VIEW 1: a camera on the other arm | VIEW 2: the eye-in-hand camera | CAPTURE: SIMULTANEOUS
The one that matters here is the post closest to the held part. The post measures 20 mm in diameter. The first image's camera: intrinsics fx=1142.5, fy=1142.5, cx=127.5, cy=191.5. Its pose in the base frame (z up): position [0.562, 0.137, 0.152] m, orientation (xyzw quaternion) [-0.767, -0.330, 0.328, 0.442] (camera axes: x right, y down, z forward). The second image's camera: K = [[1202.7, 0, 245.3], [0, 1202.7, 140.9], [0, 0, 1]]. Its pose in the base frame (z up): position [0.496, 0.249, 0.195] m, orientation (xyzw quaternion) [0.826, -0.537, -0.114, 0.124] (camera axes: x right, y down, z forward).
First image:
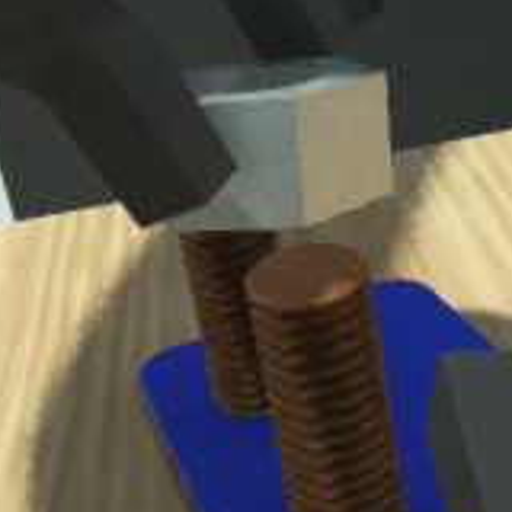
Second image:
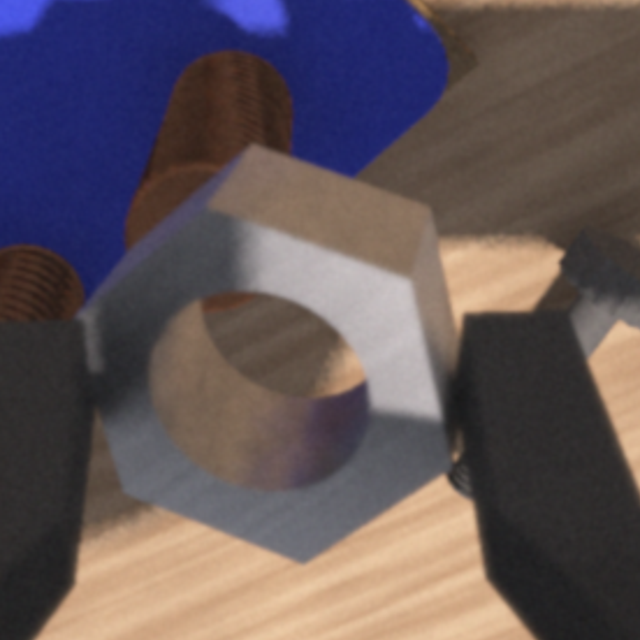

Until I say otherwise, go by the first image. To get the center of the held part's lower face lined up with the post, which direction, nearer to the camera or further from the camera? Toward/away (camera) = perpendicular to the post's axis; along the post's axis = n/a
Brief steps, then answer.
The first image: leading end at [260, 197], post at [305, 270]
The second image: leading end at [295, 309], post at [203, 241]
Let g be the gap along the axis, d the offset away from the first image's camera, and s the offset to the right in the first image
s ≈ -4.6 mm
In the first image it looks 11.3 mm out along the axis: 0.88 g + 0.48 d + 0.01 s = 11.3
In the second image it looks 10.8 mm across the axis (right is positive): -0.76 d - 0.65 s = 10.8
Solving: g = 18.5 mm, d = -10.3 mm
Final answer: further

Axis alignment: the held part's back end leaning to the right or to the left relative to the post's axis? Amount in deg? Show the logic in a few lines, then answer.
Leading end at [260, 197]
10 mm back along its center line: [254, 128]
If it were straight, that would be at [248, 133]
The difference has a component of 6.3 px to the right
At about 7.21 px/mm, that's 6.3 / 7.21 = 0.9 mm
Its back end leans asin(0.9 / 10) = 5° that way, so its leading end points to the left
Final answer: right, 5°

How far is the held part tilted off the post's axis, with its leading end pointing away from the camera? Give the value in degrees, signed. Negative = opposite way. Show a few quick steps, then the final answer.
Leading end at [260, 197]
10 mm back along its center line: [254, 128]
If it were straight, that would be at [248, 133]
The difference has a component of 4.4 px further from the camera
At about 2.63 px/mm, that's 4.4 / 2.63 = 1.7 mm
Its back end leans asin(1.7 / 10) = 10° that way, so its leading end points nearer to the camera
Final answer: -10
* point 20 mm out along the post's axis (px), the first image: [285, 154]
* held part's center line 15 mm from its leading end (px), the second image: [262, 382]
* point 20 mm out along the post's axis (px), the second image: [186, 320]
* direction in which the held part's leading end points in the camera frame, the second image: [0.24, -0.32, 0.92]
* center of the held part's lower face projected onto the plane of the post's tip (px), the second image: [298, 237]
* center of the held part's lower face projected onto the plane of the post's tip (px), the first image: [281, 308]

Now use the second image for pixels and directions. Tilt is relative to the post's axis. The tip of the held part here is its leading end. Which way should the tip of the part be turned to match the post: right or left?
Left
